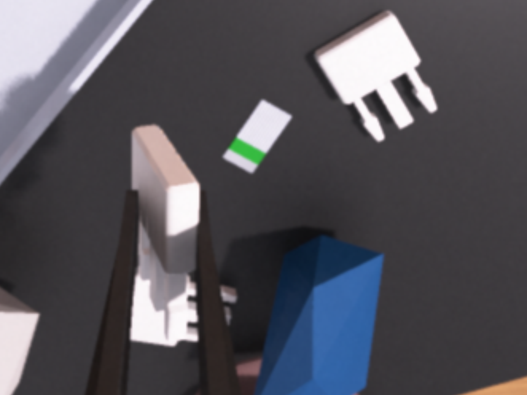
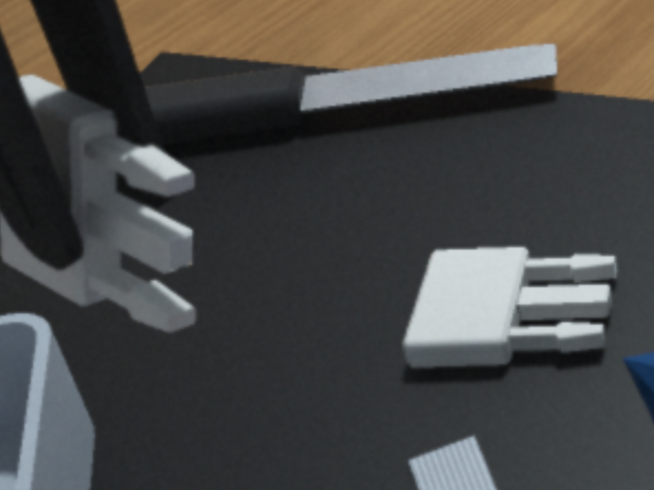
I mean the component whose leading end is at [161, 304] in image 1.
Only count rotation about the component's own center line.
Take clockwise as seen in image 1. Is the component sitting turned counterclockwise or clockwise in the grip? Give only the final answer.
counterclockwise
